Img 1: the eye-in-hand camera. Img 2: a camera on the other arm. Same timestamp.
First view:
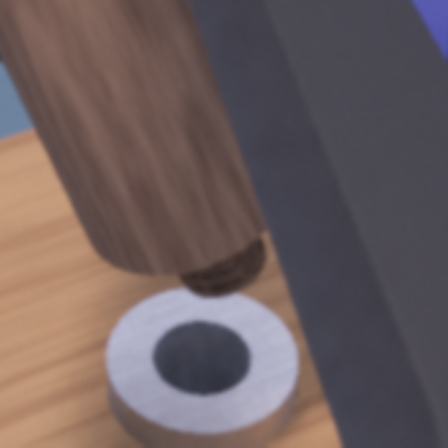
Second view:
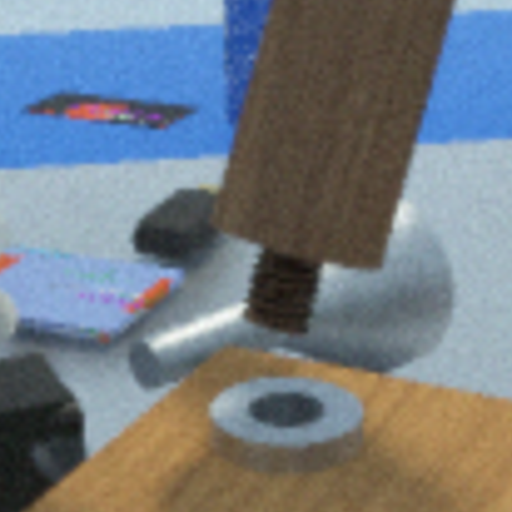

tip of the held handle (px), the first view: [224, 265]
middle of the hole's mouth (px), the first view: [201, 357]
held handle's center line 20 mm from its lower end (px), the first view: [161, 128]
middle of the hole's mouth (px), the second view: [286, 409]
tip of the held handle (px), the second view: [273, 324]
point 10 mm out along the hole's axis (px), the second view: [286, 343]
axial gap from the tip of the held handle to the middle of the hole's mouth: 13 mm
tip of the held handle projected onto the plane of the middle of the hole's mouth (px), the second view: [273, 414]
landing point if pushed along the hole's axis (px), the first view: [222, 357]
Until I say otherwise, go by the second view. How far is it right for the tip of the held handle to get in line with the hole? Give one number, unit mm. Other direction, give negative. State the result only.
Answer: +2
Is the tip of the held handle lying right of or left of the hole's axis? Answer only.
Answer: left
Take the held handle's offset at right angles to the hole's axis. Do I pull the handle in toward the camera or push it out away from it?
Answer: Push it out away from the camera, 1 mm.
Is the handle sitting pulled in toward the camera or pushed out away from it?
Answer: Pulled in toward the camera, 1 mm.
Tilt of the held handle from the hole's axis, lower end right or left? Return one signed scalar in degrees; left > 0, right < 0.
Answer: +15
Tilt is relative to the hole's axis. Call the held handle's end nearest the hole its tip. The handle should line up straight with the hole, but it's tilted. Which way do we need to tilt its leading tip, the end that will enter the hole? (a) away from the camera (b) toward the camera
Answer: a
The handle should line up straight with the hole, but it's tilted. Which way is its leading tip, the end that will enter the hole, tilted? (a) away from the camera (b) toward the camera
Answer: b
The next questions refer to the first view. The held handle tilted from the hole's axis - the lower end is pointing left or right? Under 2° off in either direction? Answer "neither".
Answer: right
